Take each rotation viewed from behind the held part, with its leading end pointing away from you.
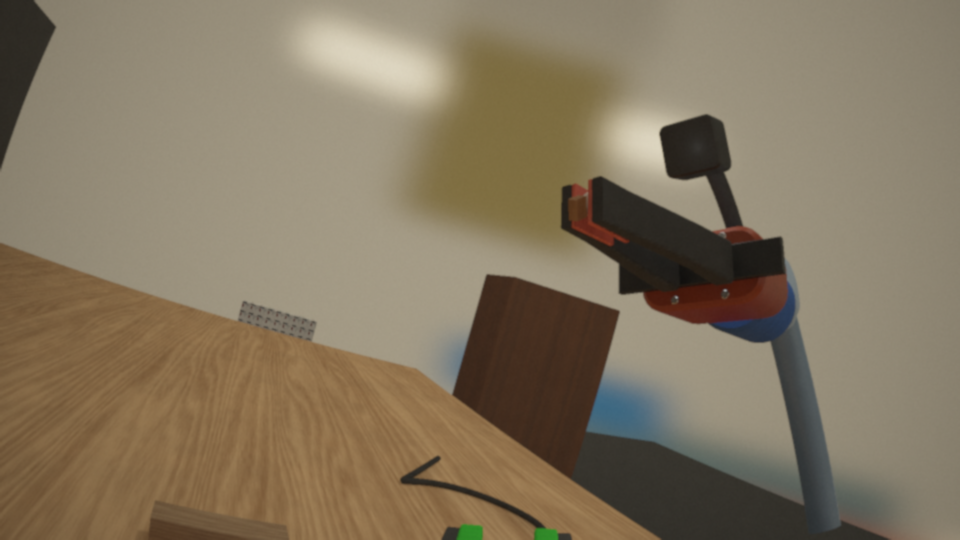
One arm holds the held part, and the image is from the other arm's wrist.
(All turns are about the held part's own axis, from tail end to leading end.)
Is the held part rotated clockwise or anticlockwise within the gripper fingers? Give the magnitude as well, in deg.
18 deg anticlockwise
